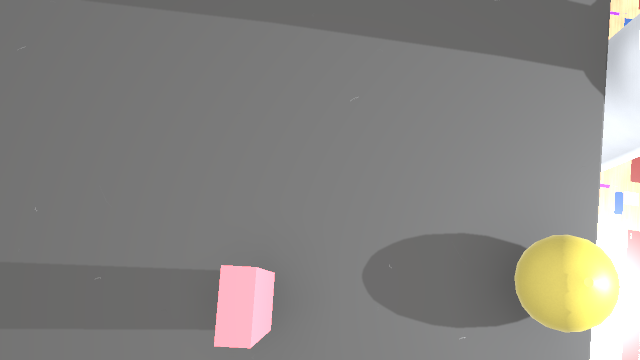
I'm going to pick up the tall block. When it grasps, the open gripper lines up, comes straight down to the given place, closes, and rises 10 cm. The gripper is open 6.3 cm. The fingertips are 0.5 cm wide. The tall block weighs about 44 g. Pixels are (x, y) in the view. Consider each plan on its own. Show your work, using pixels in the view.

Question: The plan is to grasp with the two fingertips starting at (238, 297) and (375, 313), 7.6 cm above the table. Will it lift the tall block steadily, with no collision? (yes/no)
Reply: Way in: a finger hits the tall block at (230, 293).
Answer: no

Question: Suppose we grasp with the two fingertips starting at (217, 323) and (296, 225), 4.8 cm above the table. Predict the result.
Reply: Way in: clear.
The fingers overlap it by 4.9 cm from their tips.
They meet a corner or a slope.
That's too steep for friction to hold.
Answer: It slips out as the fingers close.
